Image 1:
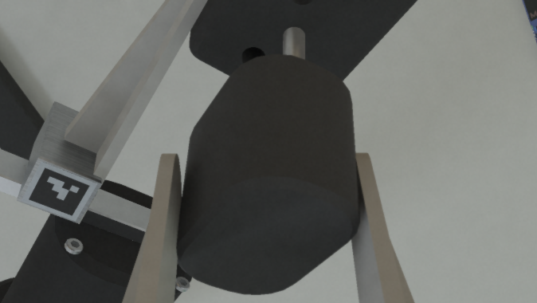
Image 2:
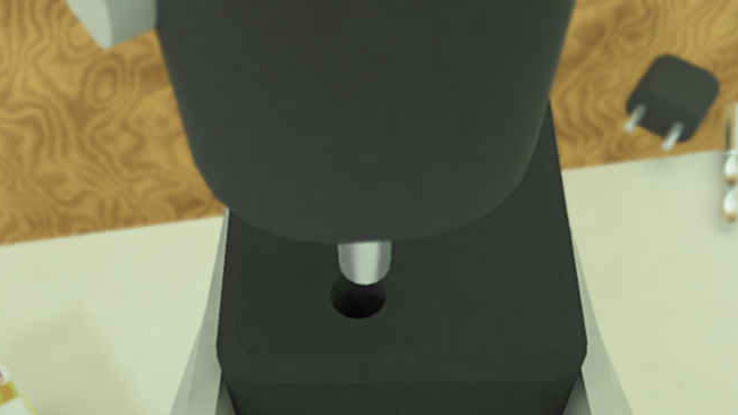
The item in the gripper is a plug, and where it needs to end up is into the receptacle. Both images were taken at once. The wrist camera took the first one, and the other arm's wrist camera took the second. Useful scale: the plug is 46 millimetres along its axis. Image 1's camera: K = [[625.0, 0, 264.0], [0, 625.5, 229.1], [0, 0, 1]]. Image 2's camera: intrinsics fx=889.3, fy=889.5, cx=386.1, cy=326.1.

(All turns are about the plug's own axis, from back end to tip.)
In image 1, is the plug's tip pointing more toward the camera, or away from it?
away

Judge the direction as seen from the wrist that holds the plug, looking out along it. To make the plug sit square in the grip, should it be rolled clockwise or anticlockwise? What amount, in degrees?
anticlockwise, 29.1 degrees
